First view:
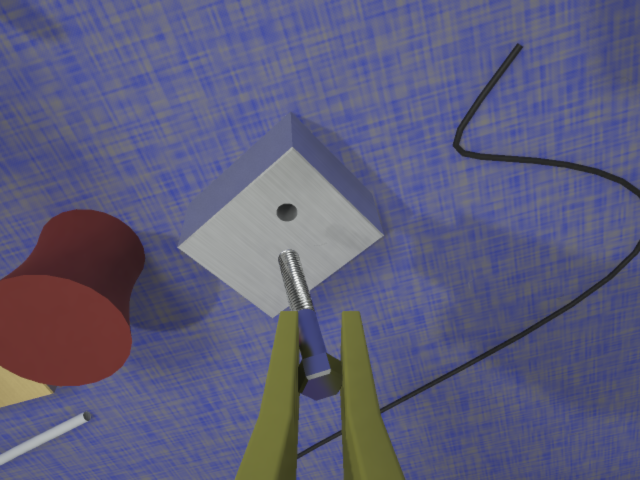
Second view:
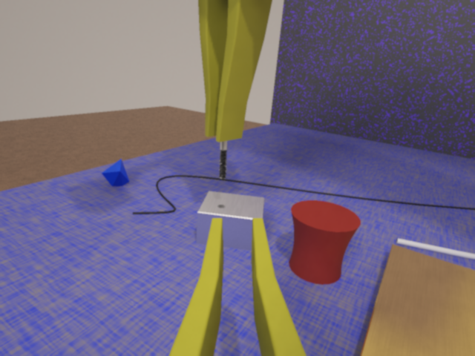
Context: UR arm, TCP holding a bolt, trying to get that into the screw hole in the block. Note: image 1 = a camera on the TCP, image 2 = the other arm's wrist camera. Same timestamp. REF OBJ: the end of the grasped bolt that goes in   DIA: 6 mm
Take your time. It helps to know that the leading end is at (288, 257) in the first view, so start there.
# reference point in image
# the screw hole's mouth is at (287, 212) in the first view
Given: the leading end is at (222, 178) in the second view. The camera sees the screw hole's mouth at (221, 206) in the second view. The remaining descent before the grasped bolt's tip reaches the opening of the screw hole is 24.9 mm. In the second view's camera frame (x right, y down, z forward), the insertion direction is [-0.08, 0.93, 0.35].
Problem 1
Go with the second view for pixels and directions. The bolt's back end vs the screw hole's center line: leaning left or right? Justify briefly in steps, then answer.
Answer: Leading end at (222, 178)
20 mm back along its center line: (223, 152)
If it were straight, that would be at (224, 153)
The difference has a component of 0.7 px left
At about 1.3 px/mm, that's 0.7 / 1.3 = 0.5 mm
Its back end leans asin(0.5 / 20) = 1° that way, so its leading end points right
Answer: Left
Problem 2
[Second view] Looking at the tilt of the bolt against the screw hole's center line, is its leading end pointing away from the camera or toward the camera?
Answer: Toward
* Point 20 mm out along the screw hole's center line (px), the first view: (288, 249)
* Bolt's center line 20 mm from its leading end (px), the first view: (302, 309)
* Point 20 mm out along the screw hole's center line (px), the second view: (222, 183)
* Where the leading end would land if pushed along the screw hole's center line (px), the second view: (220, 206)
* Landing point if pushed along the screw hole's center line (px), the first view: (286, 210)
